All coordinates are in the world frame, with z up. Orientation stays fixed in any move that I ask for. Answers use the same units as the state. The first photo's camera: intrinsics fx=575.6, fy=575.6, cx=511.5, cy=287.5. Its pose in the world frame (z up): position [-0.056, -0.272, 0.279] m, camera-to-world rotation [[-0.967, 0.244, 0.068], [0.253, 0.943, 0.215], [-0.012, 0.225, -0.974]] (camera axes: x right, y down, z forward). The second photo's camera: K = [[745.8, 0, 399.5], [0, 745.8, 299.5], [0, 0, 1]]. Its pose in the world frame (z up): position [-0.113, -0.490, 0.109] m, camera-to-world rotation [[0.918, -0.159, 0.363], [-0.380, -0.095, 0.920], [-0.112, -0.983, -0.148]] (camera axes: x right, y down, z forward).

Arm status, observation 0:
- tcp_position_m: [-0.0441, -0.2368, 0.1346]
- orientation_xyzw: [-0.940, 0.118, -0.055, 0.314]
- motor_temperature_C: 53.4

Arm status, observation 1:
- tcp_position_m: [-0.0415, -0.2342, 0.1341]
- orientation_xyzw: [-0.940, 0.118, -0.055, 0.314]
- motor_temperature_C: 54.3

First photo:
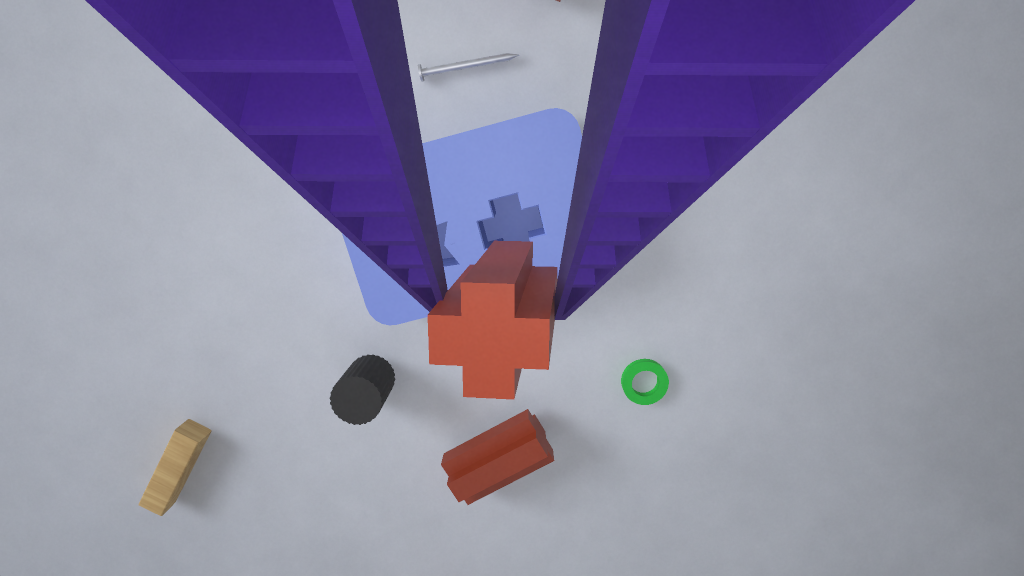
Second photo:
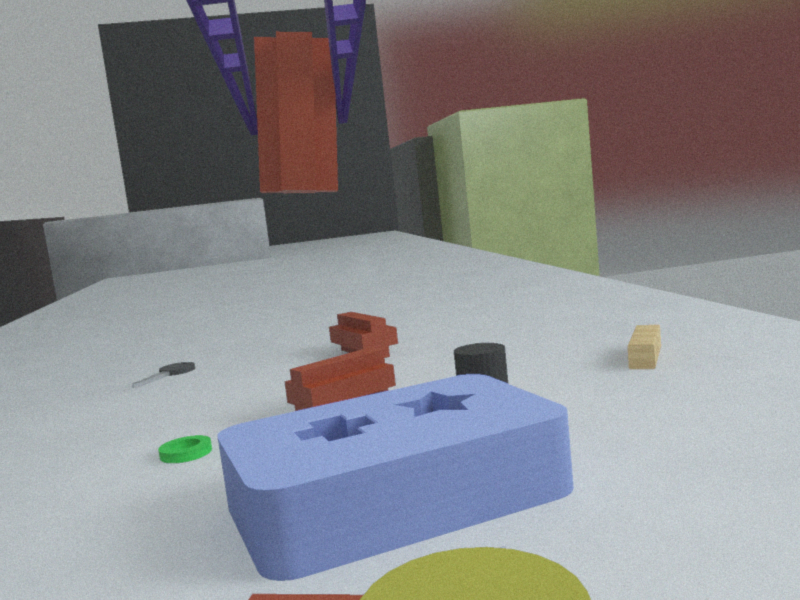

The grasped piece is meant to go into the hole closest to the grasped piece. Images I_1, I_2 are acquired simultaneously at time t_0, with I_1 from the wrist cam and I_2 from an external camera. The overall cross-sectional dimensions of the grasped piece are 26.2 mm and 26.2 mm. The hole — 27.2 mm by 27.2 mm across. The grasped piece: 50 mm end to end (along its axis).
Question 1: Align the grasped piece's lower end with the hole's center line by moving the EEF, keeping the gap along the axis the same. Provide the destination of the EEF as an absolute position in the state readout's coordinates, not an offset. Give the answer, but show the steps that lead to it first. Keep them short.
Now at [-0.0415, -0.2342, 0.1341]
Move by [-0.0002, -0.0068, 0.0000]
x: -0.0415 - 0.0002 = -0.0417
y: -0.2342 - 0.0068 = -0.2410
z: 0.1341 + 0.0000 = 0.1341
Answer: [-0.0417, -0.2410, 0.1341]
